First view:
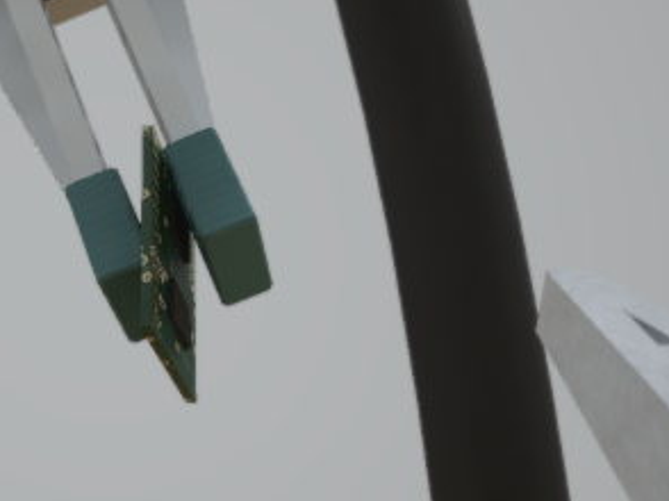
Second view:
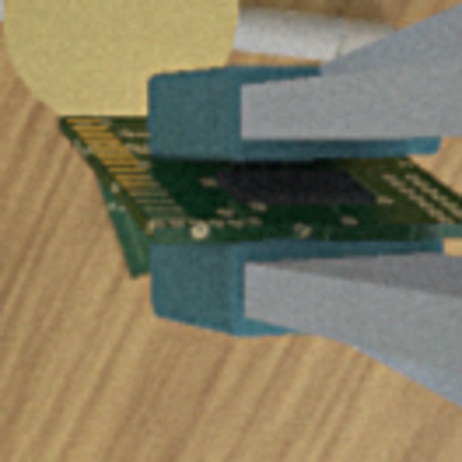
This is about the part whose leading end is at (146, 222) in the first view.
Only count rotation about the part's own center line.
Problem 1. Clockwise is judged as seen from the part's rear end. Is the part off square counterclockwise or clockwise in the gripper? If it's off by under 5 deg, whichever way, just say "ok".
counterclockwise
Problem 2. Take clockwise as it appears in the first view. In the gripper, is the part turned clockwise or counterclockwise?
clockwise
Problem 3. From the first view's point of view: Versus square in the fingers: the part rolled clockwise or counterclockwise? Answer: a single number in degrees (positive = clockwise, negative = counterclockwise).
19.7
